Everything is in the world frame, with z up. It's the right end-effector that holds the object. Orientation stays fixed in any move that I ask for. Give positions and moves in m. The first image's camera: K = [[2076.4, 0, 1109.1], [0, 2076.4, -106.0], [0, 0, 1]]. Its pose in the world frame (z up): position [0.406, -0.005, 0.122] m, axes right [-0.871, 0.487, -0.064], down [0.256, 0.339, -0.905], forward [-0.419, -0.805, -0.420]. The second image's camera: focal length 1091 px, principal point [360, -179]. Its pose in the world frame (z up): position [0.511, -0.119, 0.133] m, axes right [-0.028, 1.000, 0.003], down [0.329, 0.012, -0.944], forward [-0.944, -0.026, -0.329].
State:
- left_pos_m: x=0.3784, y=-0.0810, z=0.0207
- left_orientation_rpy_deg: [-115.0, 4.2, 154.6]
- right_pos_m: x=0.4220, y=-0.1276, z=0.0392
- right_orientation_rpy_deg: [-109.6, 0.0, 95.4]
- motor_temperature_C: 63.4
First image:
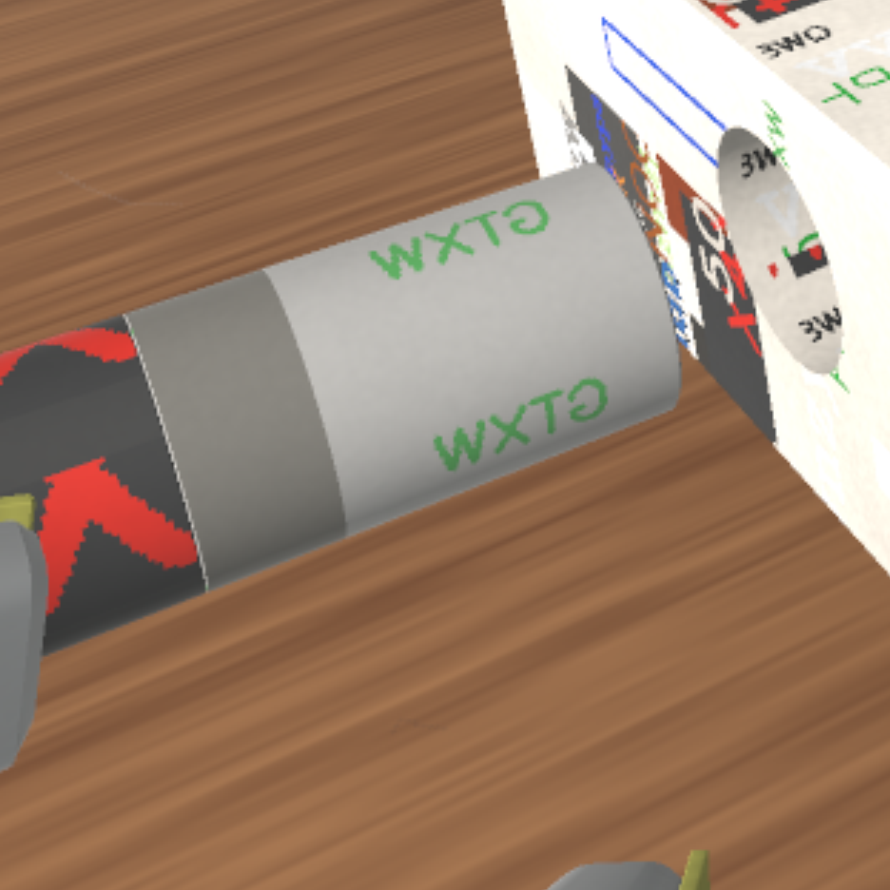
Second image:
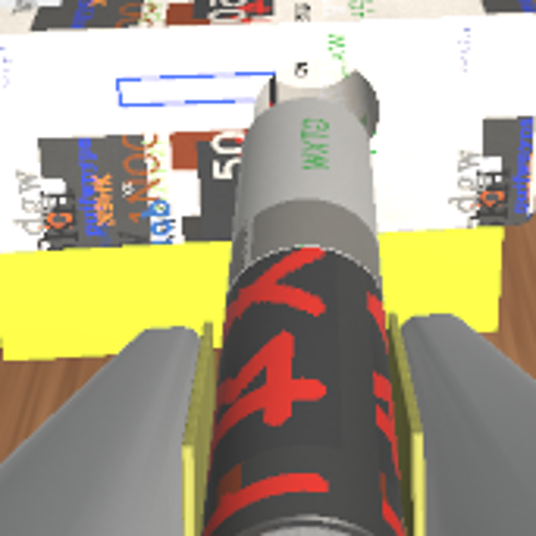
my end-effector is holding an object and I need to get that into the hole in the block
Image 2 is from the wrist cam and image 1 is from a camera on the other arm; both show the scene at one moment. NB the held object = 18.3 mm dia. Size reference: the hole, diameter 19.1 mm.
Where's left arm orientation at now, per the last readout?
[-115.0, 4.2, 154.6]

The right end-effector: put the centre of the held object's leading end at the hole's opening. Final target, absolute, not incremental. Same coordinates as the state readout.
x=0.4116, y=-0.1268, z=0.0384
